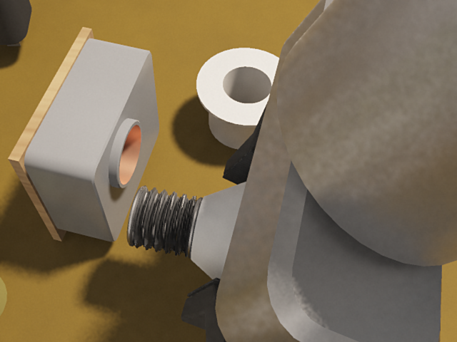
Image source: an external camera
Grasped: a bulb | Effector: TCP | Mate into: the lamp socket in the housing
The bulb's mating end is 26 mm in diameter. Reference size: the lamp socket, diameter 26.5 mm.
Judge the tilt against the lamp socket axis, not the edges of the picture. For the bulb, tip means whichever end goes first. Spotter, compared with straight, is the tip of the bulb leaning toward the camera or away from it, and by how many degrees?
Toward the camera, 2°
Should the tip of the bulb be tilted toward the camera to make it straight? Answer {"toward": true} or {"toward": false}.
{"toward": false}
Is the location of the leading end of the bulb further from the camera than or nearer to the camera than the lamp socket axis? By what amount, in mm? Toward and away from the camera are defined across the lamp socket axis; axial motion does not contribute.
Nearer, 10.2 mm
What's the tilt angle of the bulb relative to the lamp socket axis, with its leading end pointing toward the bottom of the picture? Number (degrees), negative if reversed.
2
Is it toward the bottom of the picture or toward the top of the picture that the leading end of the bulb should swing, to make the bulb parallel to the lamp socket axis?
Up
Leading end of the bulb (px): (135, 215)
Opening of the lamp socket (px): (130, 154)
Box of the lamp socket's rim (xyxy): [119, 124, 141, 184]
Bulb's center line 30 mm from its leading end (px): (207, 229)
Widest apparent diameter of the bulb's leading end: 58 px
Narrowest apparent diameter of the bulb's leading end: 12 px
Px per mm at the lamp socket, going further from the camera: 0.6
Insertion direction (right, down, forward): [-0.97, -0.23, 0.10]
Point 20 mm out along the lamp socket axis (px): (175, 165)
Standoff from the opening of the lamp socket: 11.1 mm
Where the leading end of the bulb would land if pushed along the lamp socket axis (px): (109, 209)
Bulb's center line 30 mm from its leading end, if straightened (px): (206, 233)
